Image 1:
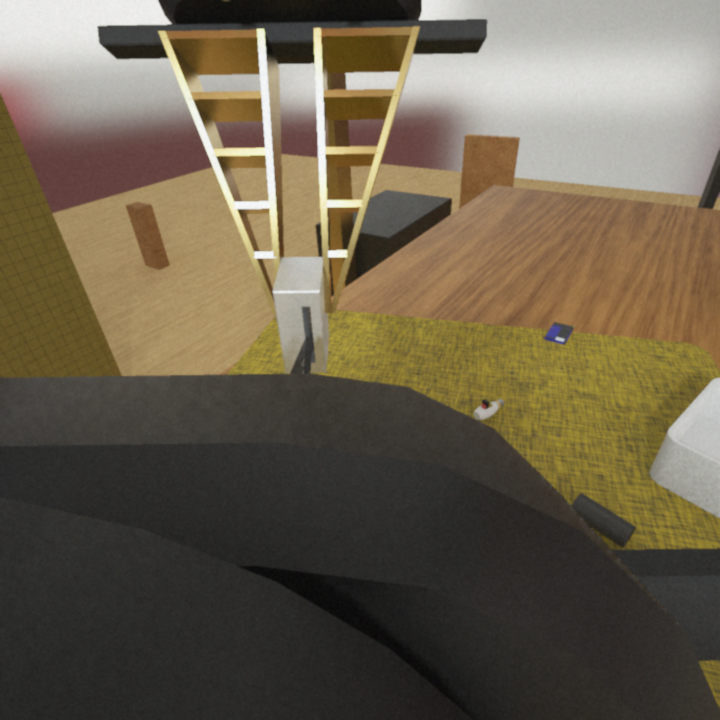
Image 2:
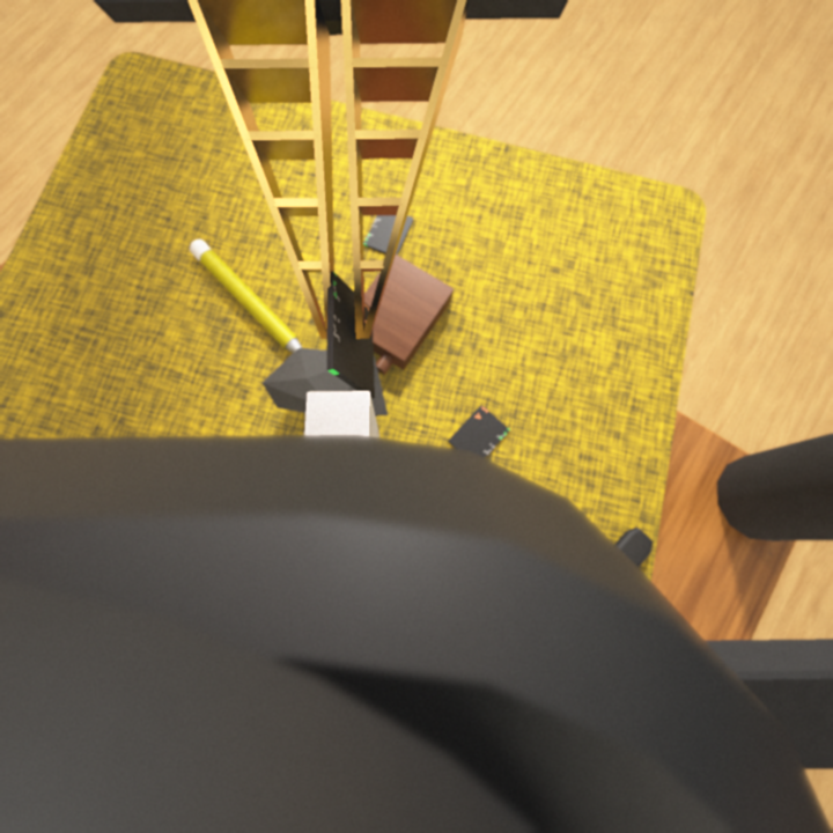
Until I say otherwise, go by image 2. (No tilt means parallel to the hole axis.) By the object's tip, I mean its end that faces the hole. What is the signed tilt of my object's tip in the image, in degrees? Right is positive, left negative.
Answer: 2°
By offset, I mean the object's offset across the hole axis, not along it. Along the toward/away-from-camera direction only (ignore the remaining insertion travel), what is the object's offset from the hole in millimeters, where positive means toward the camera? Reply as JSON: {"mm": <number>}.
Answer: {"mm": -3}
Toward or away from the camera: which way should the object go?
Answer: Toward the camera
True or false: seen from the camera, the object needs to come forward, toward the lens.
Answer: True
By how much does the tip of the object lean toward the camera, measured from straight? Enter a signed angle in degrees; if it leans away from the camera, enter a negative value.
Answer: 2°
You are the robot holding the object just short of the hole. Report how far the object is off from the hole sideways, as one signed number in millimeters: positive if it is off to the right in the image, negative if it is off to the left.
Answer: +4 mm
